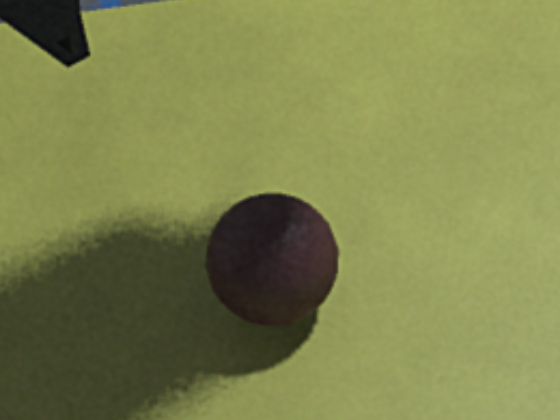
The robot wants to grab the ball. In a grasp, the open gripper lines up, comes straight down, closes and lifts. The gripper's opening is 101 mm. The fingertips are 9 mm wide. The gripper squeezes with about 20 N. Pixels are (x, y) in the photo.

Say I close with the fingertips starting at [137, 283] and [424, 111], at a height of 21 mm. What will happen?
A finger catches its edge, and pushes it aside.
